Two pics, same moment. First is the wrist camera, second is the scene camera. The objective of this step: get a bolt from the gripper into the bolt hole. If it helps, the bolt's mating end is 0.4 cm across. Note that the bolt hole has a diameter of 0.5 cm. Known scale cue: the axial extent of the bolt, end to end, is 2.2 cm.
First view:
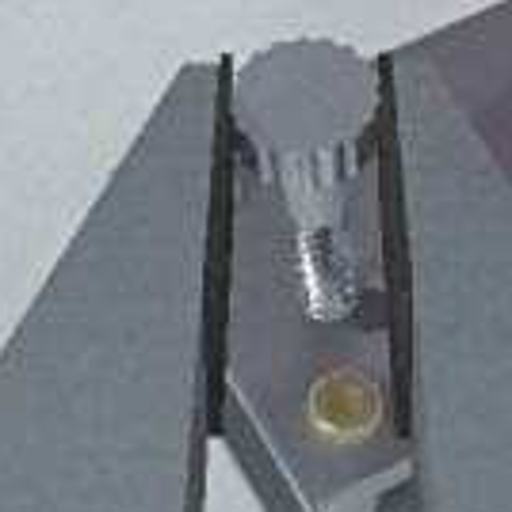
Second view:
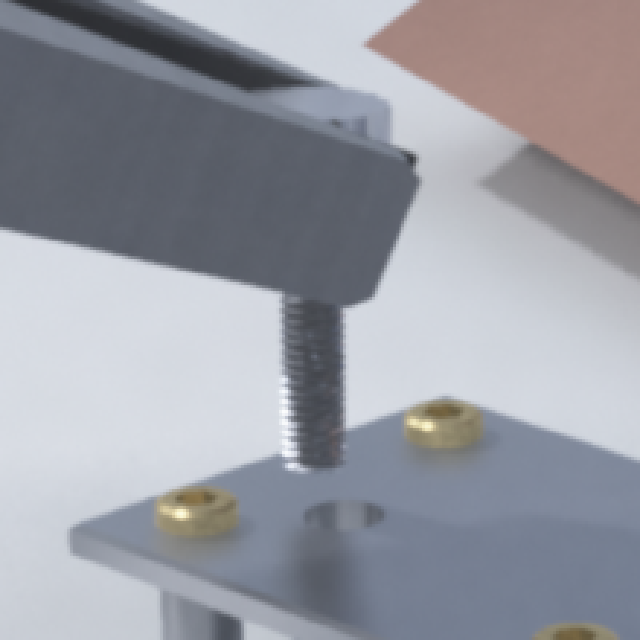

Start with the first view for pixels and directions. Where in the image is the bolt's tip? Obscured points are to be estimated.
(328, 297)
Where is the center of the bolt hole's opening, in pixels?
(367, 302)
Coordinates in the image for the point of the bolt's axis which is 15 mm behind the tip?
(312, 166)
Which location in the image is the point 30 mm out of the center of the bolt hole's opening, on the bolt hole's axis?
(375, 38)
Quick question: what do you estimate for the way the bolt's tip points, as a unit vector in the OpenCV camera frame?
[0.12, 0.68, 0.73]
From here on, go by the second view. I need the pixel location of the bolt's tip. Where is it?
(314, 465)
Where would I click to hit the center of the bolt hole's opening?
(344, 515)
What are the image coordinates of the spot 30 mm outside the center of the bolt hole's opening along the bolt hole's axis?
(327, 36)
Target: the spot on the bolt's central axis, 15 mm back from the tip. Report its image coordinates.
(311, 224)
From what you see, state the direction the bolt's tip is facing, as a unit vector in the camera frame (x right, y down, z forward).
[-0.03, 0.94, 0.34]
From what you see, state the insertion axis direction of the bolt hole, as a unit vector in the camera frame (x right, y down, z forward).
[-0.02, 0.91, 0.42]
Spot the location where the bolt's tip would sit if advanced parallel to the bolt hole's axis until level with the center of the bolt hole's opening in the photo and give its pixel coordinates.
(316, 501)
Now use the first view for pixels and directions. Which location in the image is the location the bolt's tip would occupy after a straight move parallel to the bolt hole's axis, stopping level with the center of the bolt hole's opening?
(328, 315)
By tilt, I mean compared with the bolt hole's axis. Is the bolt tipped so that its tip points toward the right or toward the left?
Its tip points toward the right.
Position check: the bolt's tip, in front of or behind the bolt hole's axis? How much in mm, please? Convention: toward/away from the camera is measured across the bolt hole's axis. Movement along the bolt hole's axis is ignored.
In front, 1 mm
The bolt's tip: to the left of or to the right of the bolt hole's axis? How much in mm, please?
Left, 3 mm
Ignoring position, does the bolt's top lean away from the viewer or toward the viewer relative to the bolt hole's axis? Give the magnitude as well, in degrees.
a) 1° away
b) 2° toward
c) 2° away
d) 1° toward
c
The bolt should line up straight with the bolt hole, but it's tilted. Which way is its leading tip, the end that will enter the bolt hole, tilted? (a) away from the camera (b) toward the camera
b
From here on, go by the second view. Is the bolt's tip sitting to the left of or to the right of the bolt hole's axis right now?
Left
